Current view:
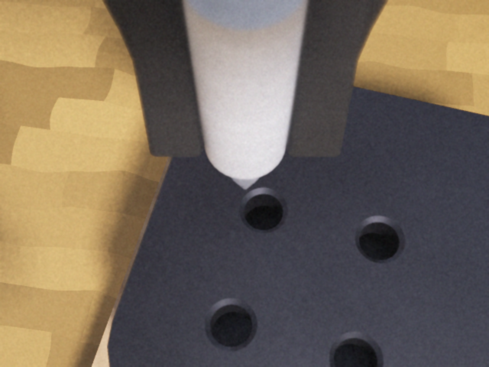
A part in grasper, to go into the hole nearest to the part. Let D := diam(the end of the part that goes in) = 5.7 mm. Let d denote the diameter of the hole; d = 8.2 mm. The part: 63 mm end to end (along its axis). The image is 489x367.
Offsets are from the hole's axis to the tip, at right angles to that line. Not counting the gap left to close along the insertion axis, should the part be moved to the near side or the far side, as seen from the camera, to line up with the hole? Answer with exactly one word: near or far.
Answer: near
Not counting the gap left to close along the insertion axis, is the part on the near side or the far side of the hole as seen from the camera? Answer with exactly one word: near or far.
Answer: far
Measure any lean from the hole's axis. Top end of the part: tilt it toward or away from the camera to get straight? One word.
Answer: away
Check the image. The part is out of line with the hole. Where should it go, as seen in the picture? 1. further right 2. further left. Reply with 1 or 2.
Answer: 1
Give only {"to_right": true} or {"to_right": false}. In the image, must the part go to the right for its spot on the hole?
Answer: {"to_right": true}
